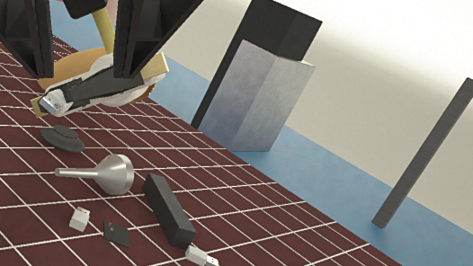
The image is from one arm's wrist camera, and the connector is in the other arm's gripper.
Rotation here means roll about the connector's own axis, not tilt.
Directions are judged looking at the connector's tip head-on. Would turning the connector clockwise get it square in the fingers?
yes
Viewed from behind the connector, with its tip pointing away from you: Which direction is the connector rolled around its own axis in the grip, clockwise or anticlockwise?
clockwise
